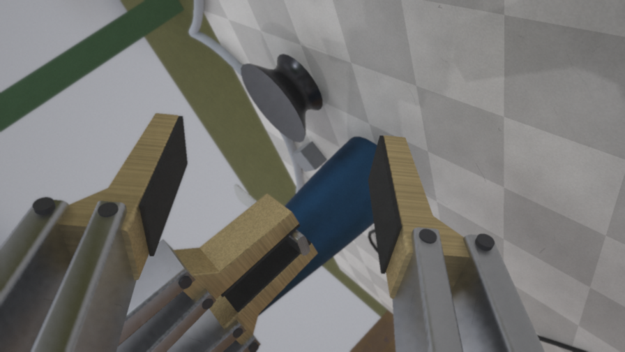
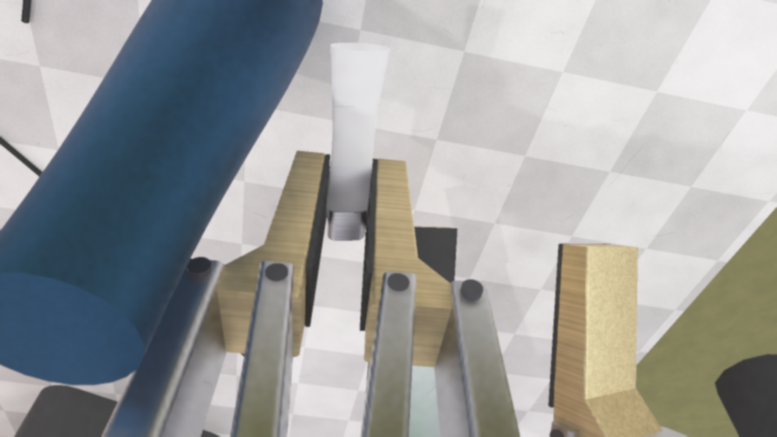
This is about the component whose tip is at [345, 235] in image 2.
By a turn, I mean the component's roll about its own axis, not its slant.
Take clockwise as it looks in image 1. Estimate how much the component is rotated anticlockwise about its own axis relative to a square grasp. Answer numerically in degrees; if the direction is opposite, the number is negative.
-8
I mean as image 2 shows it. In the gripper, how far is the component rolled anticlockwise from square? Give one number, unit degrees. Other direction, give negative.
8
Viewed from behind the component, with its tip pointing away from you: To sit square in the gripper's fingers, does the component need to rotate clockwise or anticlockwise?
Clockwise
